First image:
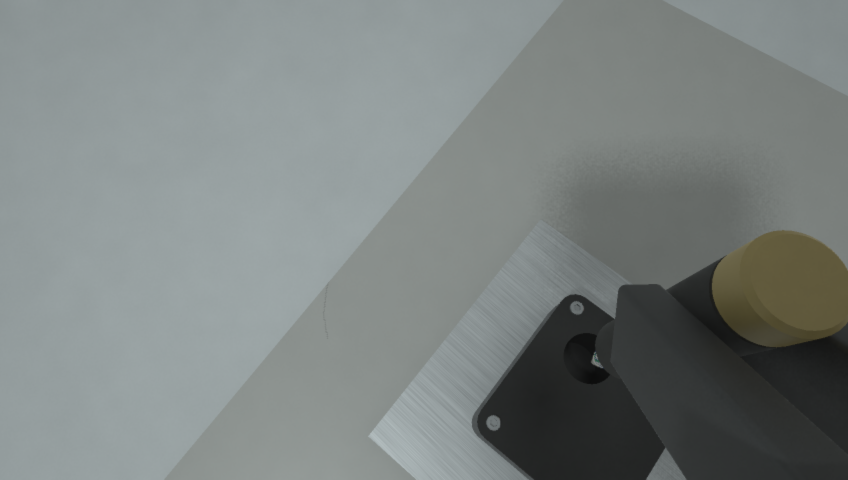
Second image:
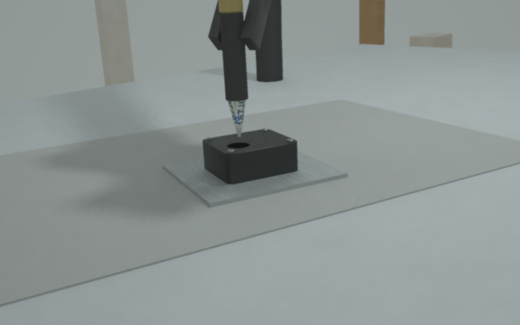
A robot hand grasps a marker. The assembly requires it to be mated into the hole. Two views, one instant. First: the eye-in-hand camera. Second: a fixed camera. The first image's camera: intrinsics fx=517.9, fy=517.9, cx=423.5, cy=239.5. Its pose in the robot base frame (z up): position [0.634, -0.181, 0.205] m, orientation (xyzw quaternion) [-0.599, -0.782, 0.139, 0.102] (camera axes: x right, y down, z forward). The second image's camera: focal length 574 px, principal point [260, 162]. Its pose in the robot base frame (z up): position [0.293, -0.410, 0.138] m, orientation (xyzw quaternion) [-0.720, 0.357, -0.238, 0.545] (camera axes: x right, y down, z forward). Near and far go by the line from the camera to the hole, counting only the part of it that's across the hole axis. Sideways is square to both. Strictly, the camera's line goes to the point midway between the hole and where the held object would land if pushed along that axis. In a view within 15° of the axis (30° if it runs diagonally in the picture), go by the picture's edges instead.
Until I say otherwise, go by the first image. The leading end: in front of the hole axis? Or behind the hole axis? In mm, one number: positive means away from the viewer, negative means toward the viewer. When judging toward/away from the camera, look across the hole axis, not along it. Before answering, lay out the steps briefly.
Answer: The first image: leading end at [594, 361], hole at [588, 358]
The second image: leading end at [239, 136], hole at [238, 145]
Let g be the gap along the axis, d the offset away from the first image's camera, and s the offset downward in the first image
s ≈ 1.7 mm
In the first image it looks 0.9 mm out along the axis: 0.31 g + 0.95 d - 0.01 s = 0.9
In the second image it looks 6.3 mm out along the axis: 0.97 g + 0.03 d + 0.26 s = 6.3
Solving: g = 6.1 mm, d = -1.0 mm
Answer: -1.0
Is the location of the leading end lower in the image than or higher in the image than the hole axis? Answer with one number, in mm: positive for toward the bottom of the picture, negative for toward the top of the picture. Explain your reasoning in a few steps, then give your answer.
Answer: Leading end at [594, 361], hole at [588, 358]
Gap along the axis ≈ 6.1 mm
Pushed straight in, it lands at [588, 364]
Its miss has a component of 5.3 px toward the bottom of the picture
Scale that way ≈ 3.12 px/mm
Offset = 5.3 / 3.12 = 1.7 mm
Answer: +1.7
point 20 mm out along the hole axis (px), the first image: [608, 349]
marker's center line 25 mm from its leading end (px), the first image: [621, 351]
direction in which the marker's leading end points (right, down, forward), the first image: [0.00, 0.34, 0.94]
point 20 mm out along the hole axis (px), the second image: [236, 119]
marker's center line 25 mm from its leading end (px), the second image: [237, 103]
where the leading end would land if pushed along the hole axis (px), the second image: [239, 144]
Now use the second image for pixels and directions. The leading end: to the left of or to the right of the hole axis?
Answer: right
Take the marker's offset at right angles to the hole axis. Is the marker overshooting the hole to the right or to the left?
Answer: right
